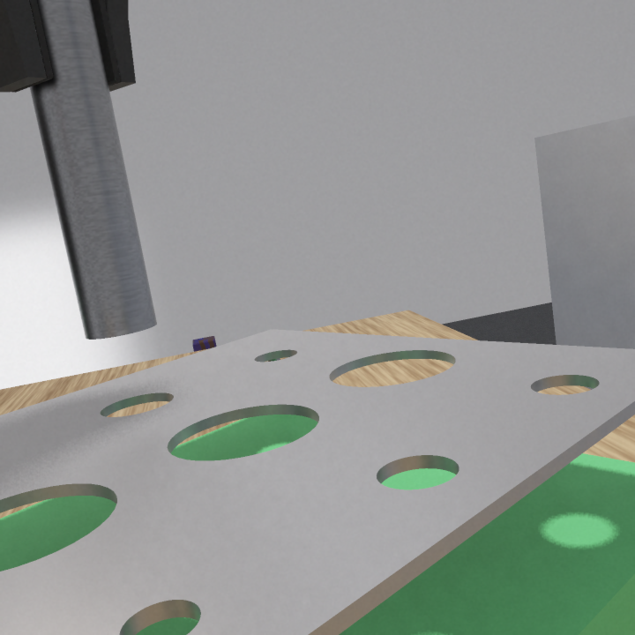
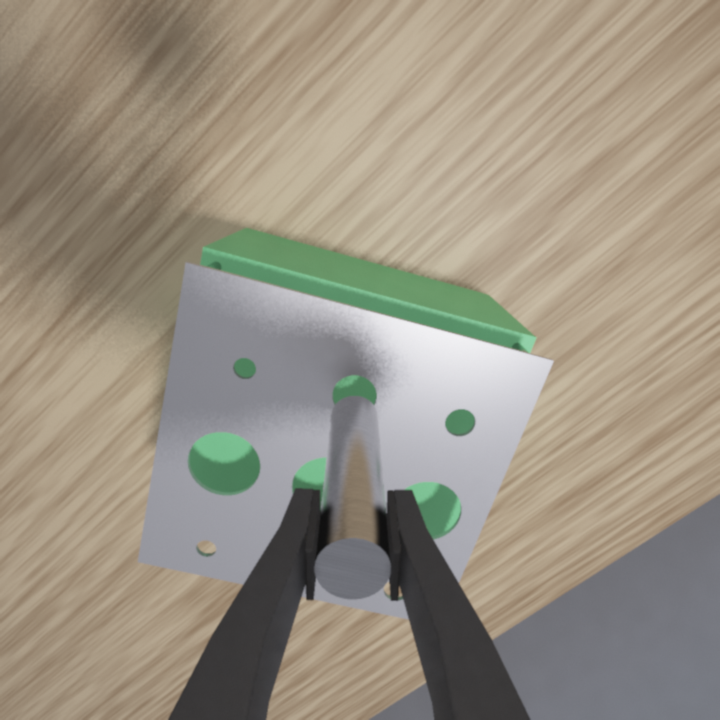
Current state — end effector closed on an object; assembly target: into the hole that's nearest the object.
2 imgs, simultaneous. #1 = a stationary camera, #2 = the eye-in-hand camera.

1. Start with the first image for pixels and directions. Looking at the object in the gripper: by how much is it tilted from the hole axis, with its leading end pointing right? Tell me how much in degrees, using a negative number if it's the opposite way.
0
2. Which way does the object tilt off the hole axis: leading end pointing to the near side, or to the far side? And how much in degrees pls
0 degrees
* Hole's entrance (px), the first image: (137, 404)
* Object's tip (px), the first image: (121, 330)
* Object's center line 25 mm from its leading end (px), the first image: (102, 238)
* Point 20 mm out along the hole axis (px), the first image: (122, 334)
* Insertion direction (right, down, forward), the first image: [0.16, 0.97, 0.17]
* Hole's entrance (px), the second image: (354, 396)
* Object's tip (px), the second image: (354, 417)
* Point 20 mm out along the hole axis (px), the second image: (354, 415)
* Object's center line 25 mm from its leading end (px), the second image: (354, 447)
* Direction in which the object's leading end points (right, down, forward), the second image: [-0.01, -0.34, 0.94]
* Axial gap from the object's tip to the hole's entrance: 21.1 mm
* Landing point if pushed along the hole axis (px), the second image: (354, 396)
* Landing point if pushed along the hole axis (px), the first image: (137, 404)
